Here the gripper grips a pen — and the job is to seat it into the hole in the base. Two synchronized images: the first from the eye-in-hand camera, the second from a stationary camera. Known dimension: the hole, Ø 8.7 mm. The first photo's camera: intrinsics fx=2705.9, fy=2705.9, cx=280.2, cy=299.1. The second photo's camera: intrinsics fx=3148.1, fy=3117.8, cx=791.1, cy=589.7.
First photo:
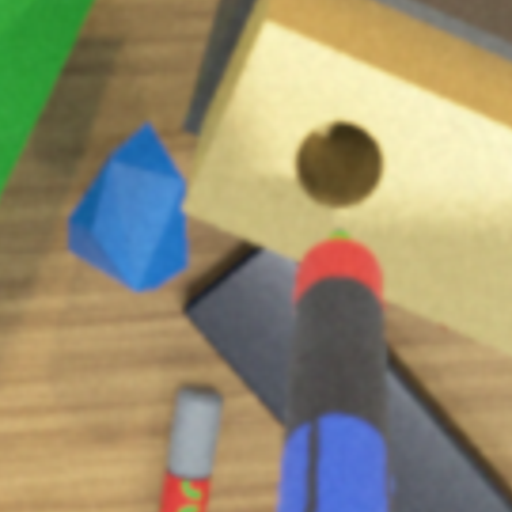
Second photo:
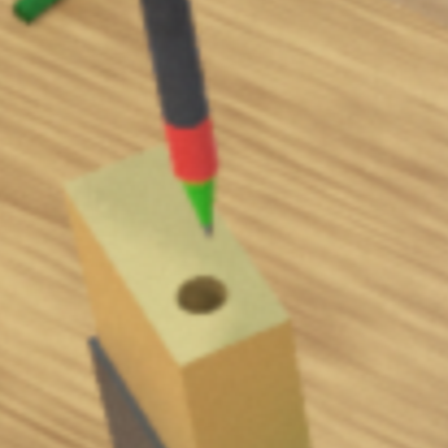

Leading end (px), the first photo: x=340, y=231
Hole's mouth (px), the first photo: x=339, y=164
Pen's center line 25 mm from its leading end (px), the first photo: x=339, y=302
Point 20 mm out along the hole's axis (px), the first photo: x=339, y=213
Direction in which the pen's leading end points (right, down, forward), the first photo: [0.03, -0.26, 0.96]
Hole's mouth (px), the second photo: x=201, y=295
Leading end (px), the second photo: x=209, y=238
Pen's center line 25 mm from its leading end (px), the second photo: x=189, y=134
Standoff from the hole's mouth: 11 mm
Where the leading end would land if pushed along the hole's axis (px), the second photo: x=217, y=280
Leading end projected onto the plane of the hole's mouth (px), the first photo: x=340, y=205
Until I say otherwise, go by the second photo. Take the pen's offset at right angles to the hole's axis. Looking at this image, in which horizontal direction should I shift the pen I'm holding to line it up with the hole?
To the left.
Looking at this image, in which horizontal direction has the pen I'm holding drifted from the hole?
To the right.
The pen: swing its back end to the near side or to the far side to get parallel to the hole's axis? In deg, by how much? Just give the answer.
0.2° to the far side
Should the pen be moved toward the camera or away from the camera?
toward the camera
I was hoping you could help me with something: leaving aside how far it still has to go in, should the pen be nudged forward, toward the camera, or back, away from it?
forward
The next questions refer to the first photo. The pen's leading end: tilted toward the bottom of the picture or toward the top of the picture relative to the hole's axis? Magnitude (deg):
0.2° down
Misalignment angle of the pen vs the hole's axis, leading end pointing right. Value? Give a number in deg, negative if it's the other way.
0.1
